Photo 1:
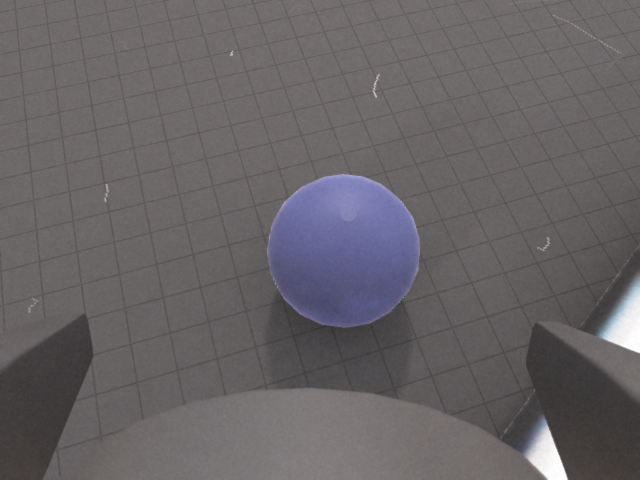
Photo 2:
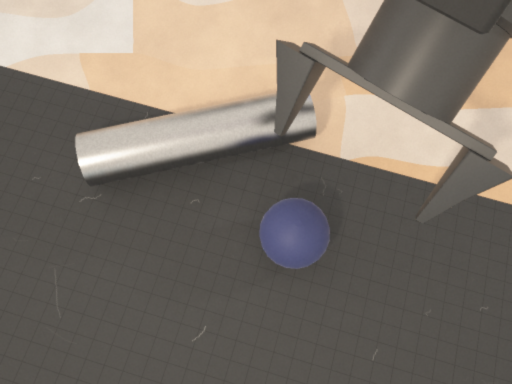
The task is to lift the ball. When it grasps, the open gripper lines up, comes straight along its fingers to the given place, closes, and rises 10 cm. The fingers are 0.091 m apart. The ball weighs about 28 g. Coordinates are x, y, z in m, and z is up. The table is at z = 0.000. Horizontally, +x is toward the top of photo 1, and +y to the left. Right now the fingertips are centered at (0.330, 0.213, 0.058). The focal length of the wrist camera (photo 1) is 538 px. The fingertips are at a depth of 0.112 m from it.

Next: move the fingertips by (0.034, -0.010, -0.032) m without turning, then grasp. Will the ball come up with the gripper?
Yes

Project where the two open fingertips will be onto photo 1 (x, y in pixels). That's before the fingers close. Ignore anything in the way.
(186, 250) and (501, 256)

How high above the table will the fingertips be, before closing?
0.026 m
